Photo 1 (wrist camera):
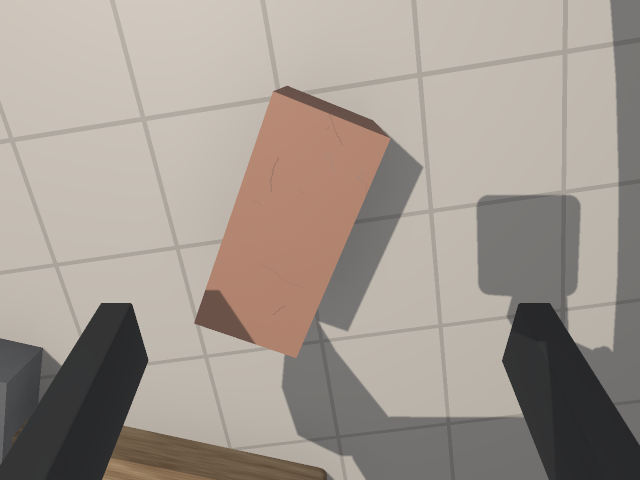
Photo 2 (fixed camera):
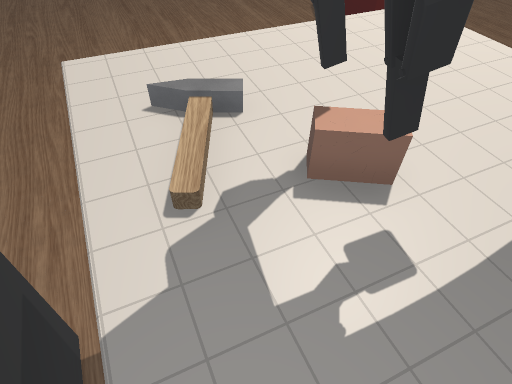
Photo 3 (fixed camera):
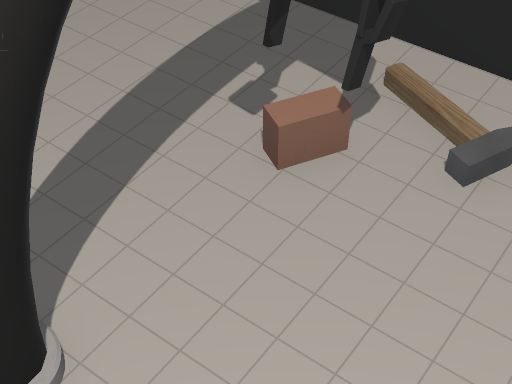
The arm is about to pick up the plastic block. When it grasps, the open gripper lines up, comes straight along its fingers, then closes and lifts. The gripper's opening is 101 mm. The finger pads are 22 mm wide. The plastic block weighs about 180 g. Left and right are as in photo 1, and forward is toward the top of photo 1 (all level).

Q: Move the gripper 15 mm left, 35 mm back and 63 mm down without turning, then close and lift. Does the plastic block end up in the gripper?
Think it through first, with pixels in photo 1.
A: Open fingertips: [168, 330] and [409, 330]
Their height above the table: 35 mm
Way in: clear.
The fingers overlap it by 24 mm from their tips.
They meet a corner or a slope.
That's too steep for friction to hold.
Answer: No.

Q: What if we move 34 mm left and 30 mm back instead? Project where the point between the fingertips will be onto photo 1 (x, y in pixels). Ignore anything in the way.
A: [208, 422]

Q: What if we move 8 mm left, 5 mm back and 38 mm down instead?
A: [300, 291]

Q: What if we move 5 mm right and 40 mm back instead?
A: [339, 451]

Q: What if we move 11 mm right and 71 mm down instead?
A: [350, 246]
